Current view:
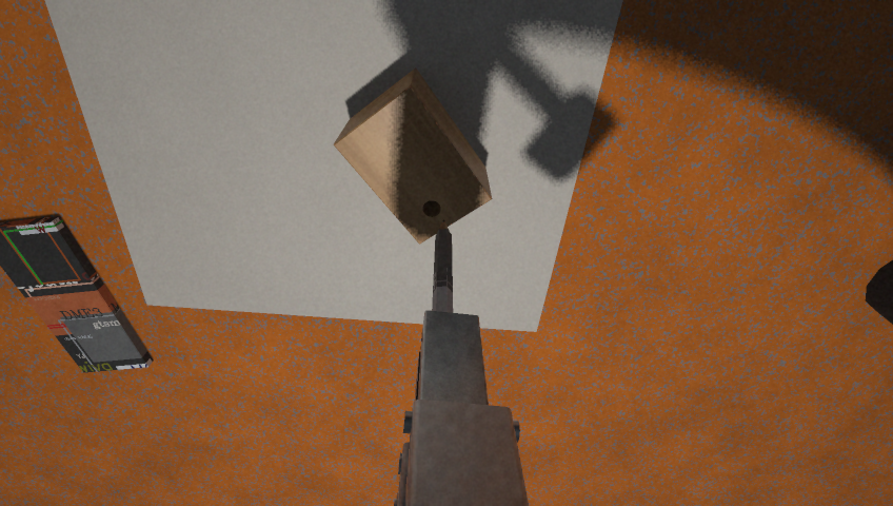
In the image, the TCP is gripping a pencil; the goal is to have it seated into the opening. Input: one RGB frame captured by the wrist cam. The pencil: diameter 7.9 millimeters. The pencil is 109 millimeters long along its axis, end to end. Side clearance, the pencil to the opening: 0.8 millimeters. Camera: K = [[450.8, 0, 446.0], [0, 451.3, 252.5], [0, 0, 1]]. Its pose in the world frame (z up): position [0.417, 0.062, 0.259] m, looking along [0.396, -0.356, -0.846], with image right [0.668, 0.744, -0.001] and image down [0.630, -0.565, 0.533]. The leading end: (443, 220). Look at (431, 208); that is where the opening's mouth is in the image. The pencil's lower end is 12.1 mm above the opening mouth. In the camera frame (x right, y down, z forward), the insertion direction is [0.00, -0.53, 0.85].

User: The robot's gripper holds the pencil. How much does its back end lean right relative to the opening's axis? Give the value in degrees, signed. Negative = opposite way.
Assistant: -0.1
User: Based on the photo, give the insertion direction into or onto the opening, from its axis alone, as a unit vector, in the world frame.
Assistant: [0.00, 0.00, -1.00]
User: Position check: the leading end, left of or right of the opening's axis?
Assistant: Right
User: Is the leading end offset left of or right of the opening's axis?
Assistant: Right
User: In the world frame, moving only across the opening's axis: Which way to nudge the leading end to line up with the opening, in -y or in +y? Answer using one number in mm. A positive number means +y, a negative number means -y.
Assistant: -4.5
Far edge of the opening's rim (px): (431, 216)
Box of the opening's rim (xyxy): [422, 200, 440, 216]
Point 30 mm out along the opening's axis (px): (430, 237)
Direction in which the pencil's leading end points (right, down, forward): [0.00, -0.53, 0.85]
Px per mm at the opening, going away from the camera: 1.7
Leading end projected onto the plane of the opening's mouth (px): (443, 209)
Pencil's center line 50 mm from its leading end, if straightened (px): (443, 277)
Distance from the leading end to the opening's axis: 6.4 mm
